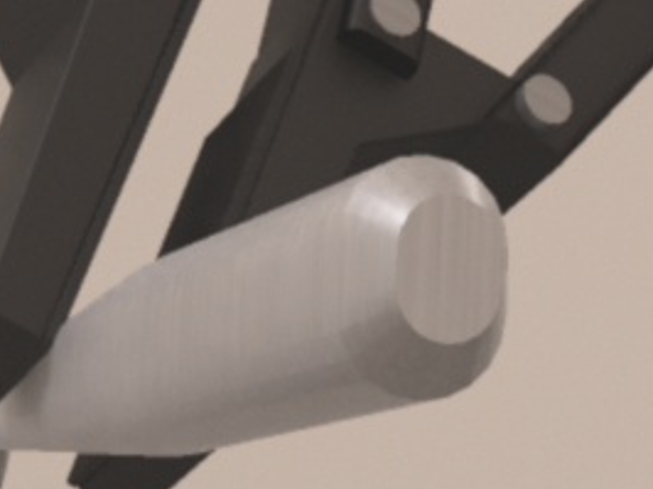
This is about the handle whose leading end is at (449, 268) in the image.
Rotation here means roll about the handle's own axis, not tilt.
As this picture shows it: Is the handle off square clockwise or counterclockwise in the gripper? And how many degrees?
counterclockwise, 24°
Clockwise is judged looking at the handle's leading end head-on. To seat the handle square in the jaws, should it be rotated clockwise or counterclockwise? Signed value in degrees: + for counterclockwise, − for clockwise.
-24
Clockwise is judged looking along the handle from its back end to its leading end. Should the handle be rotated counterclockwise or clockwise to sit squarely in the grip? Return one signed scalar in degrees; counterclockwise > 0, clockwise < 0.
24
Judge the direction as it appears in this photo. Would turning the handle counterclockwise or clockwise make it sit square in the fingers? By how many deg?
clockwise, 24°
